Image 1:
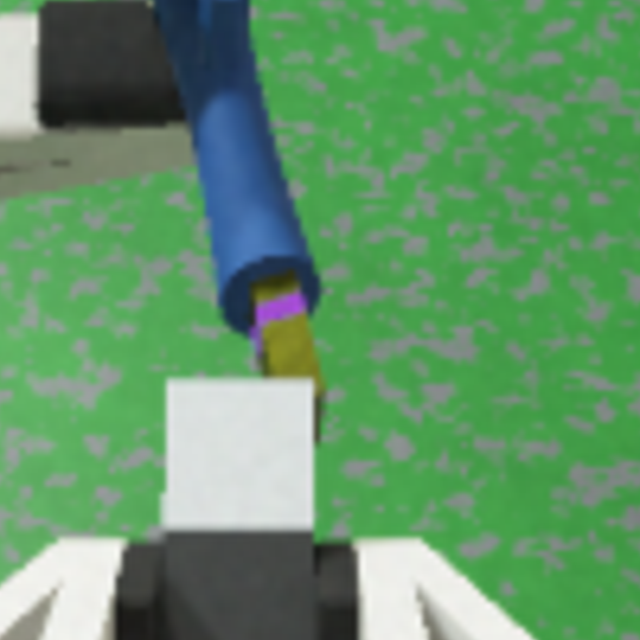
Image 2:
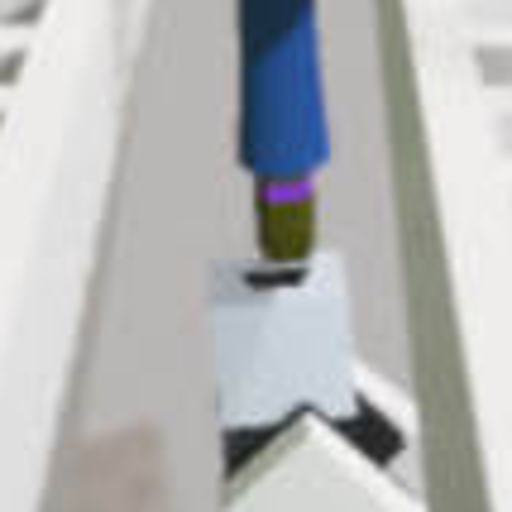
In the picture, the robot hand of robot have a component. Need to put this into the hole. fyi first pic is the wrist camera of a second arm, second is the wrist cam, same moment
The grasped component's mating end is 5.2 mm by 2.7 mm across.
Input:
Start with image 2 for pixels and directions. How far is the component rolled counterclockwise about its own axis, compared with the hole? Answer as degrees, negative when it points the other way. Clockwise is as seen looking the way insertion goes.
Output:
+3
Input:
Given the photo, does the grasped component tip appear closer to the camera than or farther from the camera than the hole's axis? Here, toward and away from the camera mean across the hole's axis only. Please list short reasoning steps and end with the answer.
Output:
Image 2: tip at [289, 254], hole at [276, 278]
Image 1: tip at [300, 421], hole at [240, 440]
Let g be the gap along the axis, d the offset away from image 2's camera, and s the offset to the right in image 2
s ≈ 1.3 mm
In image 2 it looks 2.0 mm out along the axis: 0.9 g + 0.44 d = 2.0
In image 1 it looks 3.6 mm across the axis (right is positive): 1.0 d - 0.03 s = 3.6
Solving: g = 0.4 mm, d = 3.6 mm
Answer: Farther
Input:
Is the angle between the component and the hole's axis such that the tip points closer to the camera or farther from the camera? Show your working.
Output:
Tip at [289, 254]
20 mm back along its center line: [278, 52]
If it were straight, that would be at [271, 34]
The difference has a component of 14.9 px closer to the camera
At about 4.24 px/mm, that's 14.9 / 4.24 = 3.5 mm
Its back end leans asin(3.5 / 20) = 10° that way, so its tip points farther from the camera
Answer: Farther
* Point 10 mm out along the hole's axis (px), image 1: [241, 317]
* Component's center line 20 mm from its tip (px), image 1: [243, 182]
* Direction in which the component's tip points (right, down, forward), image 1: [0.18, 0.79, -0.58]
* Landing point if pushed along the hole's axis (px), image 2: [289, 258]
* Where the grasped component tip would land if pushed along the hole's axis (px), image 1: [300, 426]
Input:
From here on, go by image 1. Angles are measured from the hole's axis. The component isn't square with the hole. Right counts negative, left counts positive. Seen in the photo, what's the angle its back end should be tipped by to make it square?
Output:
-10°
